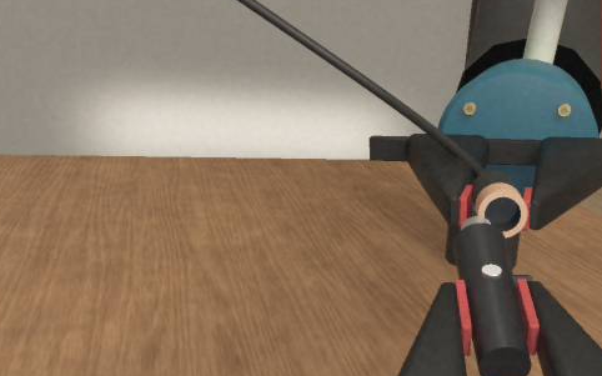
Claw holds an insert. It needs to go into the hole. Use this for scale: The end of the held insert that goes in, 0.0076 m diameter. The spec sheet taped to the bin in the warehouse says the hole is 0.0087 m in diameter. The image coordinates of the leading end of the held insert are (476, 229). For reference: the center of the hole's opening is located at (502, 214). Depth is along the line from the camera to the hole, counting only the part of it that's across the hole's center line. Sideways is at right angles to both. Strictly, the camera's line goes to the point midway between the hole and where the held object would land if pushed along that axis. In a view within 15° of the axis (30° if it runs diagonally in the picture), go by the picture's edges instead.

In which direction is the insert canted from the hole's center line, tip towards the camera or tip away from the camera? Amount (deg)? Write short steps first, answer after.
Tip at (476, 229)
30 mm back along its center line: (492, 305)
If it were straight, that would be at (488, 272)
The difference has a component of 34.9 px away from the camera
At about 4.64 px/mm, that's 34.9 / 4.64 = 7.5 mm
Its back end leans asin(7.5 / 30) = 14° that way, so its tip points towards the camera
Final answer: towards, 14 deg
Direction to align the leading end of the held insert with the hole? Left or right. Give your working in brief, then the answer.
Tip at (476, 229), hole at (502, 214)
Gap along the axis ≈ 1.1 mm
Pushed straight in, it lands at (475, 228)
Its miss has a component of 29.9 px left
Scale that way ≈ 4.2 px/mm
Offset = 29.9 / 4.2 = 7.1 mm
Final answer: right
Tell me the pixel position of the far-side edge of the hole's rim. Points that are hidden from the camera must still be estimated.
(508, 230)
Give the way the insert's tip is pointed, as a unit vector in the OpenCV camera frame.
[0.00, -0.52, 0.85]
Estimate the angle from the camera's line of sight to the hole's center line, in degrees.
17 deg
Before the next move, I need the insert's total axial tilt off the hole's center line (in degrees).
15 deg
